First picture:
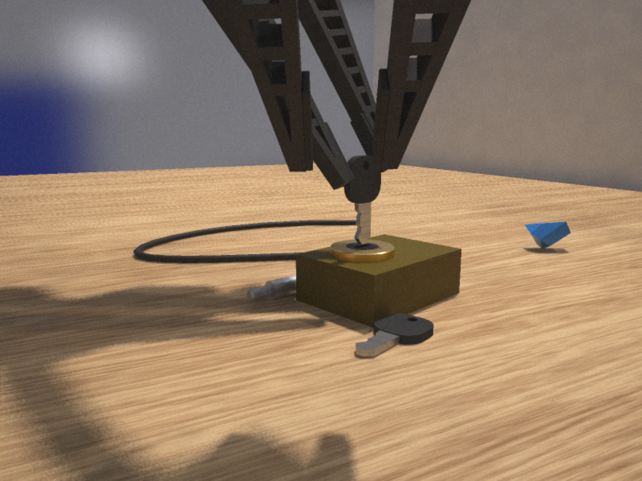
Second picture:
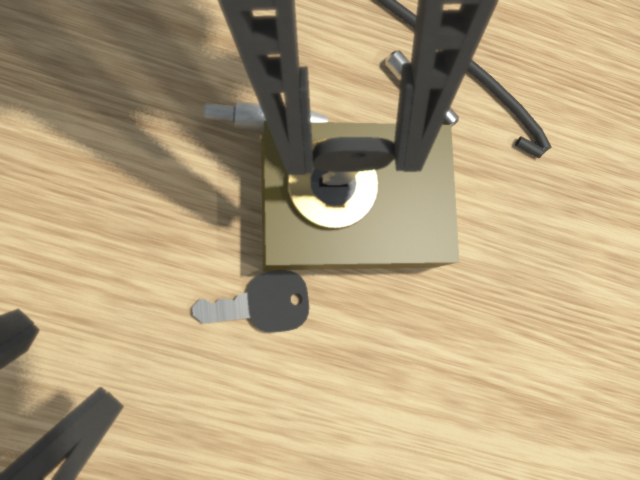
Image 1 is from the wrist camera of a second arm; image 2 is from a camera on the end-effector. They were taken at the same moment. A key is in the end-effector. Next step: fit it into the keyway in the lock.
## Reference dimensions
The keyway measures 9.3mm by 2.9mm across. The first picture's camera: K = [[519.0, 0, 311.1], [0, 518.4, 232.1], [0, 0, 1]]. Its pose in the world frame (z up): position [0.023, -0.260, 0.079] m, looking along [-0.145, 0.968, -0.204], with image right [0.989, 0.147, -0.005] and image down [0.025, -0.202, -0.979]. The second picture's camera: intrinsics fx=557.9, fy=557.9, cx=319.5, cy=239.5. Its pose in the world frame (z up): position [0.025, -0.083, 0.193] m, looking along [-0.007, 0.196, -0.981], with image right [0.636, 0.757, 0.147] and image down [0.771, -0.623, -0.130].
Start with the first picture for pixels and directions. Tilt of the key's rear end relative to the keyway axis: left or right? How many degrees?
0 deg
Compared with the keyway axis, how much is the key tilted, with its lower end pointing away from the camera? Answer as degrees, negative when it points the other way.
0
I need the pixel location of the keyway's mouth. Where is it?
(362, 246)
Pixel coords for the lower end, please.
(362, 243)
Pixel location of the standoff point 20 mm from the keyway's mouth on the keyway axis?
(363, 201)
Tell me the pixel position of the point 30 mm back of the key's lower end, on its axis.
(363, 175)
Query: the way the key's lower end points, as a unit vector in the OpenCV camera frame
[0.01, 0.98, 0.20]
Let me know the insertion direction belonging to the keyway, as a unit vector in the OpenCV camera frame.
[0.00, 0.98, 0.20]
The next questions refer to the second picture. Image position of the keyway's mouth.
(333, 182)
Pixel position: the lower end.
(334, 181)
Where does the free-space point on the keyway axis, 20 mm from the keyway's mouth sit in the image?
(346, 165)
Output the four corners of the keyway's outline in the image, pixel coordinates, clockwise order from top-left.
(318, 177), (348, 178), (348, 187), (319, 187)
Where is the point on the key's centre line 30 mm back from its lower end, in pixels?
(353, 154)
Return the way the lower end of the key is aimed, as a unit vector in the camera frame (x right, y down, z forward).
[-0.15, 0.13, 0.98]
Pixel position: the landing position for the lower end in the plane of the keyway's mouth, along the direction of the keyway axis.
(333, 182)
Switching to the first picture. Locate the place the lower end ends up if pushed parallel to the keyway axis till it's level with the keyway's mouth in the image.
(362, 246)
